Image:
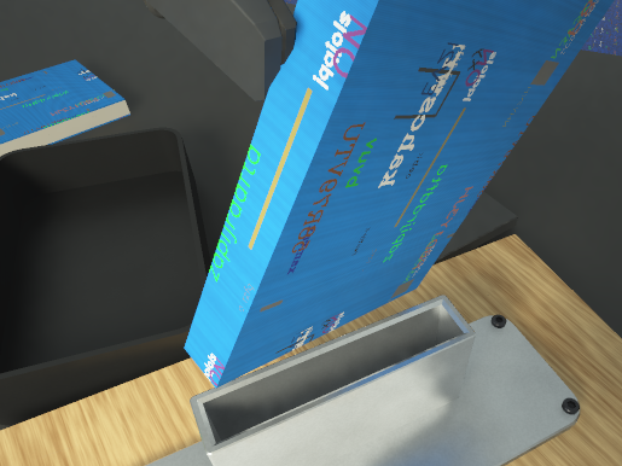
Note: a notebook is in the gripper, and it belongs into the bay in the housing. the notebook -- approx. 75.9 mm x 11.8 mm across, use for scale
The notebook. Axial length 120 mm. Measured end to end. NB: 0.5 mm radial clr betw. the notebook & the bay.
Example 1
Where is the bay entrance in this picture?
(341, 364)
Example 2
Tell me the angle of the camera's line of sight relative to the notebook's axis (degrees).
48°
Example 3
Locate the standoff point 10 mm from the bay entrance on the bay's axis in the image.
(339, 343)
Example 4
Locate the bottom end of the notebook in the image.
(323, 312)
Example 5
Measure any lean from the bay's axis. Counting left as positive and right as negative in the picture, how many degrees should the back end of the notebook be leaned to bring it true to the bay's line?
25°
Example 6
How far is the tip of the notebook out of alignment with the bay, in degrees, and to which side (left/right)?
25 degrees, left
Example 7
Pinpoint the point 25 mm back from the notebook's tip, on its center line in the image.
(360, 244)
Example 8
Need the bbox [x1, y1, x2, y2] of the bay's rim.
[201, 302, 464, 441]
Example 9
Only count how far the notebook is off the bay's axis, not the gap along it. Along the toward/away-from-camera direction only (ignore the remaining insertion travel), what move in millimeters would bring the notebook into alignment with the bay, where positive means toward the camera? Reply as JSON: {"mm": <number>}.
{"mm": 5}
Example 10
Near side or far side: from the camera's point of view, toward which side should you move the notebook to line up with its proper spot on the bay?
Near side
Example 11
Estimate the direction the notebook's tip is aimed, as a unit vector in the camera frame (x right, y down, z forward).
[-0.43, 0.68, 0.59]
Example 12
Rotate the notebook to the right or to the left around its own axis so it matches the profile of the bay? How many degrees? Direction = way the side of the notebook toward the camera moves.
left, 19°
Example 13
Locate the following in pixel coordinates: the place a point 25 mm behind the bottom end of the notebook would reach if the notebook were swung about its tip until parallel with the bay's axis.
(315, 245)
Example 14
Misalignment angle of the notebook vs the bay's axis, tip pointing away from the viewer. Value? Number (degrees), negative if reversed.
-4
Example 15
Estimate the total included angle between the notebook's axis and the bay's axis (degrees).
25°
